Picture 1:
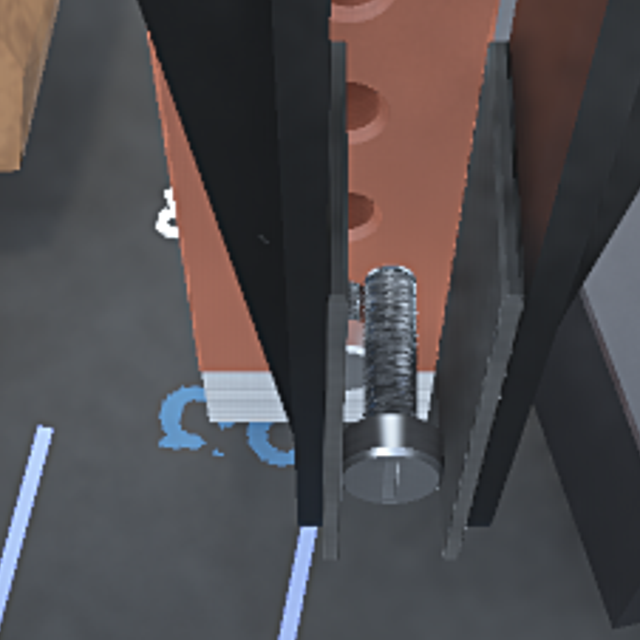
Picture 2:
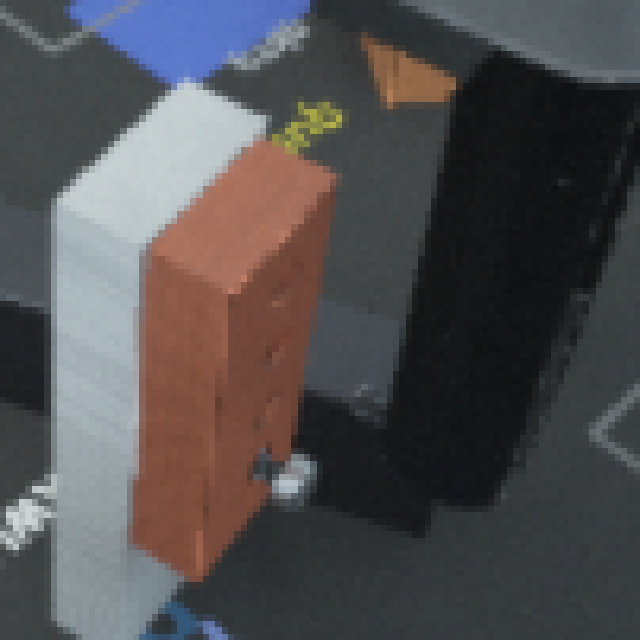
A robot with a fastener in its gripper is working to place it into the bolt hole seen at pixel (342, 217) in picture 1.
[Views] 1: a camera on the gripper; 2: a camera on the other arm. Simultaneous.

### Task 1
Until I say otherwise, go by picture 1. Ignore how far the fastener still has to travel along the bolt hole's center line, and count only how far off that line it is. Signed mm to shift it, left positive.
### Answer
4.6 mm
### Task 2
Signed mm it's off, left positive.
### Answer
-4.6 mm
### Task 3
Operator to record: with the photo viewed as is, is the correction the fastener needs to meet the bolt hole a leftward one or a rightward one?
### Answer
Leftward
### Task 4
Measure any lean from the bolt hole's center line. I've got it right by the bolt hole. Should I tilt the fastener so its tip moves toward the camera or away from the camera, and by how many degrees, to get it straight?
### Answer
Tip toward the camera, 3°
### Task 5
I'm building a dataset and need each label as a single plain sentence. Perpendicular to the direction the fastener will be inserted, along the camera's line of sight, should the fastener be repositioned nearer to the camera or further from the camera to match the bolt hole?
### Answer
It should be repositioned further from the camera.
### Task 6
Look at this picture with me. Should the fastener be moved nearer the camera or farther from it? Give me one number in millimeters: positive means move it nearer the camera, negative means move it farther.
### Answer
-8.7 mm
